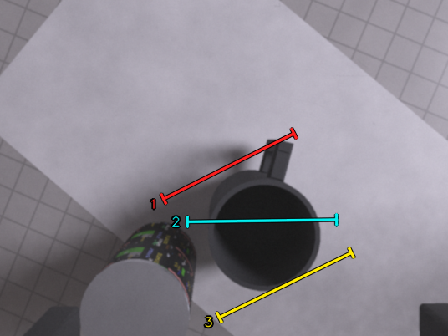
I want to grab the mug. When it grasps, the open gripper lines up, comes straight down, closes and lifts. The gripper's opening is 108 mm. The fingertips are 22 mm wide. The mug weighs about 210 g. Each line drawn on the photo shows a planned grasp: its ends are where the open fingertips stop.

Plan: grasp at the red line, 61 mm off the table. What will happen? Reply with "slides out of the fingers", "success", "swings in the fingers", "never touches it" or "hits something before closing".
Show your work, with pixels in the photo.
Open fingertips: (163, 198) and (293, 133)
Way in: clear.
The fingers overlap it by 17 mm from their tips.
Width at the pads: 17 mm
Once gripped, the pads press on it head-on.
Weight: about 210 g
Center of mass: (258, 213), 54 mm horizontally from the middle of where it's gripped
The pads can hold that.
Answer: success
